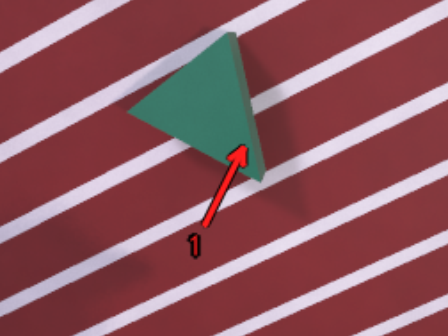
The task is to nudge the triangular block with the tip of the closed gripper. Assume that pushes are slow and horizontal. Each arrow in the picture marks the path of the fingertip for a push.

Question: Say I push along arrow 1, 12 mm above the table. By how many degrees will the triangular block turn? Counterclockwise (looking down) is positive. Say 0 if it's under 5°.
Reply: 22
